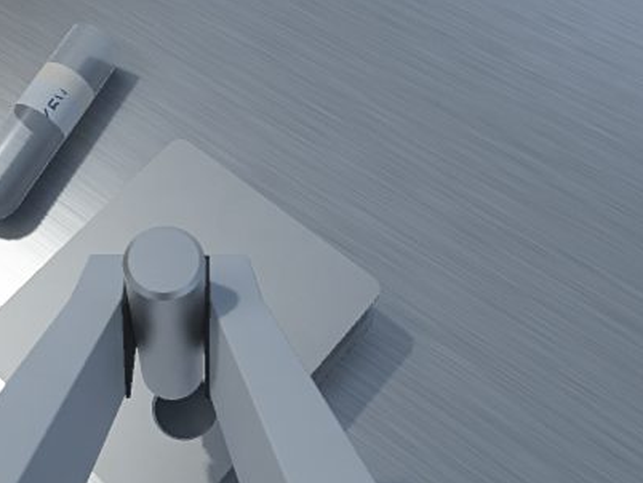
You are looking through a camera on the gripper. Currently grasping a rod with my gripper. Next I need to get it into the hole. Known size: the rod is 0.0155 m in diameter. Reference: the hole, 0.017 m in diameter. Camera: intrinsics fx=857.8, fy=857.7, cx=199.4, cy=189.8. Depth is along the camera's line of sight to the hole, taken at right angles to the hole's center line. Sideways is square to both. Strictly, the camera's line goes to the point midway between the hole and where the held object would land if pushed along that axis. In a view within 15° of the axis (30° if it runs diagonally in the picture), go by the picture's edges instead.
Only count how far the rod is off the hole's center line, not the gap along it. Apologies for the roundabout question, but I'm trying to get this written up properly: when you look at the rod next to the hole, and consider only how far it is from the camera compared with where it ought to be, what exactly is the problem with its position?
It's too far from the camera
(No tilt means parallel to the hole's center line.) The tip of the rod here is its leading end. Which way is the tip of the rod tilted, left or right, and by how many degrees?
Left, 5 degrees
